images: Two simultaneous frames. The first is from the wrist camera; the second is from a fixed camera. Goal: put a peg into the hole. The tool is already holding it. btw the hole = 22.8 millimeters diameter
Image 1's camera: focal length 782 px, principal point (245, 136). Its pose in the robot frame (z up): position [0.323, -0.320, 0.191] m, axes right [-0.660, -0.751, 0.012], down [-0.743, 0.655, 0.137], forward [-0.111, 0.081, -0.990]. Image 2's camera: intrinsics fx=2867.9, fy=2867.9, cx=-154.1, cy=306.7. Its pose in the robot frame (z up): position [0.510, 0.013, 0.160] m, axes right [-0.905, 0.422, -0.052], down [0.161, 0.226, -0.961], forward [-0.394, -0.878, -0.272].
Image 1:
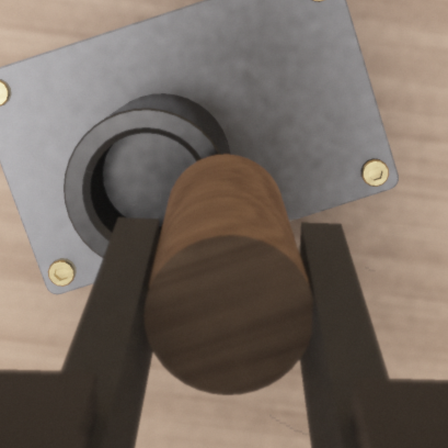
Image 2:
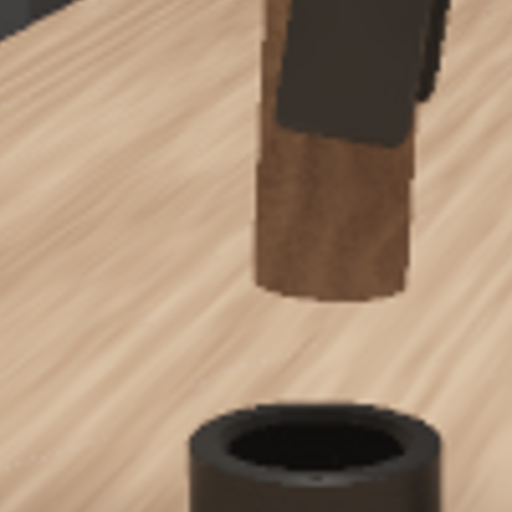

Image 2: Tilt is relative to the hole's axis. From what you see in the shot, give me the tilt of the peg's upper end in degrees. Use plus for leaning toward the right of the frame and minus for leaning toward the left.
3.1°
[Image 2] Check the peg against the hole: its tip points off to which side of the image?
Left
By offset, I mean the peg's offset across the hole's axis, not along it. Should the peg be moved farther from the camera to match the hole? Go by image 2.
No
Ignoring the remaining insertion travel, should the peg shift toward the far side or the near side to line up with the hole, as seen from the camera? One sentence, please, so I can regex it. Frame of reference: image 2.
It should shift toward the near side.
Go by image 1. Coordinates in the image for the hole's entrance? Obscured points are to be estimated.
(146, 191)
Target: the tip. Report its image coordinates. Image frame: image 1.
(225, 211)
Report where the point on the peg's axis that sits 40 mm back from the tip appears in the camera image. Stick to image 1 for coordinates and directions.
(229, 300)
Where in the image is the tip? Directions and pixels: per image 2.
(329, 282)
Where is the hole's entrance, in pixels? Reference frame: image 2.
(314, 438)
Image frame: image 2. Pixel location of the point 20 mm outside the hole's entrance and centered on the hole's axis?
(313, 290)
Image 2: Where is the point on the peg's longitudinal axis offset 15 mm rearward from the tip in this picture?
(334, 172)
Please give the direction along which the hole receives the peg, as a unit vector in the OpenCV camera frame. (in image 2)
[0.05, 0.96, 0.27]
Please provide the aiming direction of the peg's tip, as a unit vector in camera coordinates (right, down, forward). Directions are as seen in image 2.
[0.00, 0.96, 0.26]
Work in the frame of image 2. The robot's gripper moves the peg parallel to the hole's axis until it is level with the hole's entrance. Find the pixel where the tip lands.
(330, 401)
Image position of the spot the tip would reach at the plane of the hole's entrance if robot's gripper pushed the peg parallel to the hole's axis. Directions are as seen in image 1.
(226, 191)
